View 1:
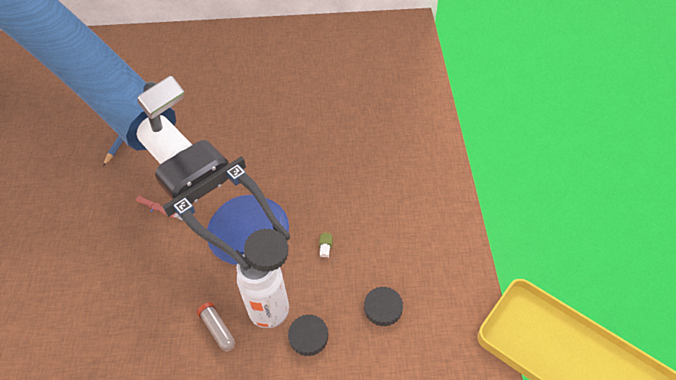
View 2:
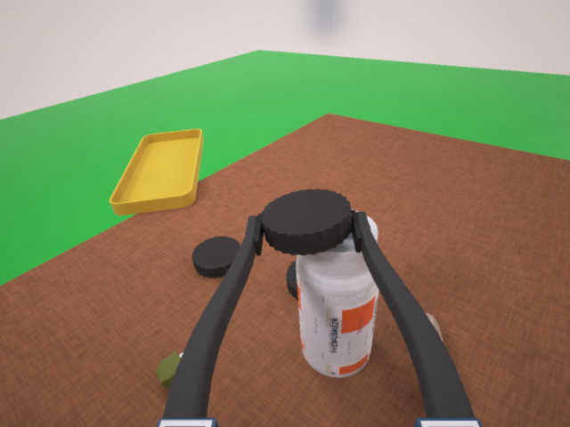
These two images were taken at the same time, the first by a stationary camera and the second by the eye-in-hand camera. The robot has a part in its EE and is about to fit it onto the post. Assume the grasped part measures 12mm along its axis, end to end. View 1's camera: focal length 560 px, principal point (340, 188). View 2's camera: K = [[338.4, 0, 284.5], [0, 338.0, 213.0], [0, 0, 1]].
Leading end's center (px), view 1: (266, 252)
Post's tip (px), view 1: (255, 265)
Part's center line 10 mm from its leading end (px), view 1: (266, 247)
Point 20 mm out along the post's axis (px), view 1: (253, 256)
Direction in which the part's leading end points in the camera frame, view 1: [-0.10, 0.60, 0.79]
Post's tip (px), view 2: (339, 228)
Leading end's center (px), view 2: (307, 228)
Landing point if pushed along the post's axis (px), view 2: (308, 233)
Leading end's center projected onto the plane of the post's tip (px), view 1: (266, 254)
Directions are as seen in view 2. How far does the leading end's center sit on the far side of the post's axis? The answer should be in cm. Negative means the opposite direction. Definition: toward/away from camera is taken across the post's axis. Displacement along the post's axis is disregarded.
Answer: -0.46
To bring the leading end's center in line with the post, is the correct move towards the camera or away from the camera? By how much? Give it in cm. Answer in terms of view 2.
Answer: Away, 0.46 cm
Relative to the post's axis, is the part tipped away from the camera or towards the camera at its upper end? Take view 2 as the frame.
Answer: Away
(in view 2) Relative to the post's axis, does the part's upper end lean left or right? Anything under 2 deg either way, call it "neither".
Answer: Left
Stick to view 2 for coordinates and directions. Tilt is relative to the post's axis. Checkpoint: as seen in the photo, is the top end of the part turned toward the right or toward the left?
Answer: left
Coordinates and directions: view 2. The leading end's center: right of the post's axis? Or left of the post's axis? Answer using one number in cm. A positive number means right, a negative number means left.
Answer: -1.70
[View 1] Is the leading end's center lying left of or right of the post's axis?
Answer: Right
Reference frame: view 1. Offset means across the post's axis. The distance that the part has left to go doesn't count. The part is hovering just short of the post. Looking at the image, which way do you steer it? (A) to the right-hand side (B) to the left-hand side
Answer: B
